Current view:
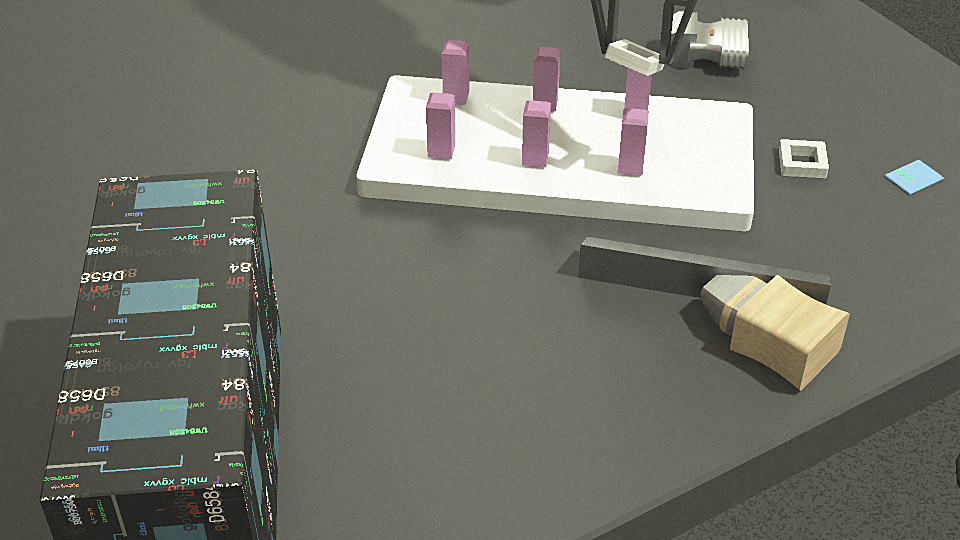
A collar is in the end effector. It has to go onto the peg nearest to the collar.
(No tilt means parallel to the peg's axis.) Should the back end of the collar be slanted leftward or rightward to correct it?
It should be slanted leftward.

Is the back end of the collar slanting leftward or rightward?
It slants rightward.

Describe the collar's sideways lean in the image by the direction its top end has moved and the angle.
Right, 15°

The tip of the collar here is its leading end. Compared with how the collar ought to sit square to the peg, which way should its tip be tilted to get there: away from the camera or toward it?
Away from the camera

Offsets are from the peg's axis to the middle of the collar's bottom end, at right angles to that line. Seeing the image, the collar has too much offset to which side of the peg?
The left

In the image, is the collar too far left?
Yes

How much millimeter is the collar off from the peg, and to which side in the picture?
3 mm to the left
